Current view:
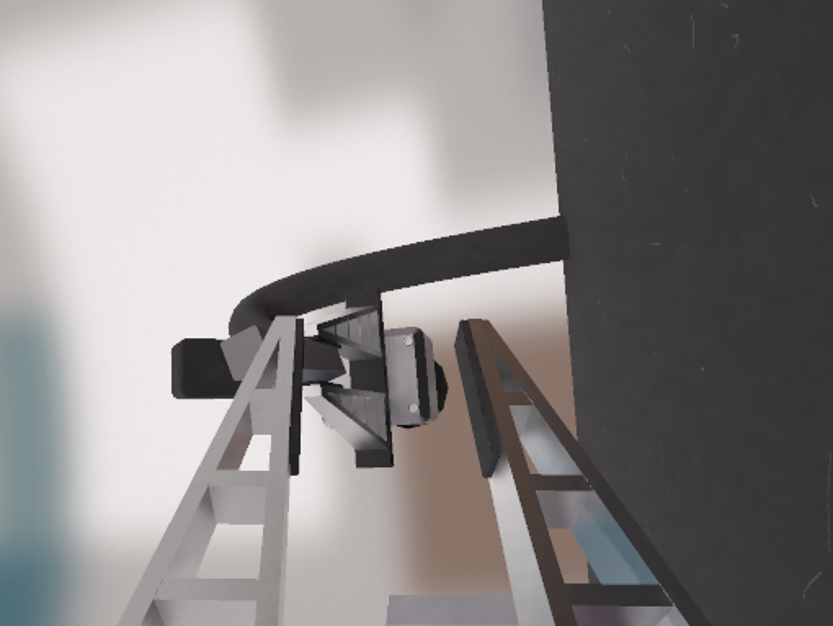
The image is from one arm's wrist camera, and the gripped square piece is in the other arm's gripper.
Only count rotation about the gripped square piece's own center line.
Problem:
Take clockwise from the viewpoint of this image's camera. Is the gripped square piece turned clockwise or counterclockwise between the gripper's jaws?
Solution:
counterclockwise
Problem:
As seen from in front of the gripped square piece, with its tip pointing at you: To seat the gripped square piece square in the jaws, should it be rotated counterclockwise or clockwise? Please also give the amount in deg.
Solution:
19° clockwise
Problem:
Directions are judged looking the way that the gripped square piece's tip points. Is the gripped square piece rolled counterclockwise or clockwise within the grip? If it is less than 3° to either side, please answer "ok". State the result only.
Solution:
clockwise
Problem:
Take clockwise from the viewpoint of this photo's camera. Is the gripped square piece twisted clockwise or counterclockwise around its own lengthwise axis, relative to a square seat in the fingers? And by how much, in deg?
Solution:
19° counterclockwise
